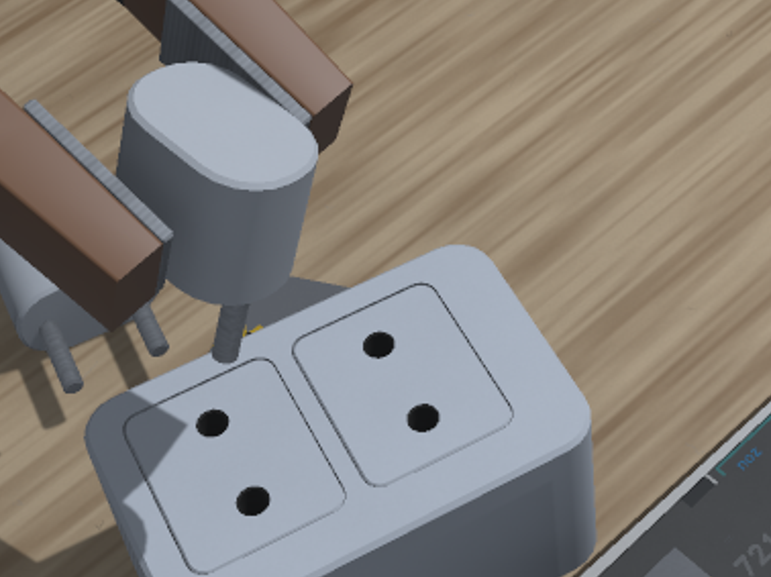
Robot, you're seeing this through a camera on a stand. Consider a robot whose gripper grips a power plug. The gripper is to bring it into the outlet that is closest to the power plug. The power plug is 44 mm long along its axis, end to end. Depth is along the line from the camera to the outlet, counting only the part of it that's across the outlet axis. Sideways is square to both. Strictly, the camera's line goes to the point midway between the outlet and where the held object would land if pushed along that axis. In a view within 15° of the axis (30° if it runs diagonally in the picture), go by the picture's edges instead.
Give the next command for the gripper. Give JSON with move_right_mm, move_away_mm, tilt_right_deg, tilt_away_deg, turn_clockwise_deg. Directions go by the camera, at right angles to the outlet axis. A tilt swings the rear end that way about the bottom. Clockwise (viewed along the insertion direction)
{"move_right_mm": 0.9, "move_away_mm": 0.7, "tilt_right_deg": -19, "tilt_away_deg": -5, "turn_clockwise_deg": 21}
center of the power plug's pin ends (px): [184, 323]
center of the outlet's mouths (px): [232, 461]
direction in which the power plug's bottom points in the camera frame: [-0.25, 0.78, 0.57]
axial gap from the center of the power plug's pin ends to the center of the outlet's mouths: 45.0 mm
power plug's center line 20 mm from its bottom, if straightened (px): [162, 250]
